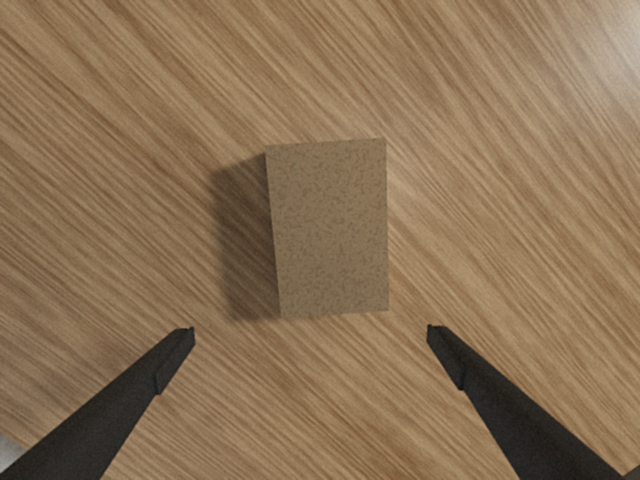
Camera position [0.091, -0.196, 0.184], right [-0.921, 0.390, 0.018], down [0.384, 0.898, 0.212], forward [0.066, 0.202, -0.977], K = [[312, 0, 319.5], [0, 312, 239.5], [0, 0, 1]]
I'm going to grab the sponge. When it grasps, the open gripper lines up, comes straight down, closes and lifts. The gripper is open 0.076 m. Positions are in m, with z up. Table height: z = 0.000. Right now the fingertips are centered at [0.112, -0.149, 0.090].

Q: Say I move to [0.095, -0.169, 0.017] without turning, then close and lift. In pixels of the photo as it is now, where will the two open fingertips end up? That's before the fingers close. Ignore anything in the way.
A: [257, 222] and [397, 221]

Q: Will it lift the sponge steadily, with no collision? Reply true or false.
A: true

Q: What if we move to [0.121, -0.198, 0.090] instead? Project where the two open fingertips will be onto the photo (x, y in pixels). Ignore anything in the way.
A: [91, 207] and [347, 206]

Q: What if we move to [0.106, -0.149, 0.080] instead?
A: [221, 315] and [433, 313]

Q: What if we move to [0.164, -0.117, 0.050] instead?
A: [162, 387] and [319, 385]

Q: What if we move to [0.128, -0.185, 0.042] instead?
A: [166, 226] and [332, 226]
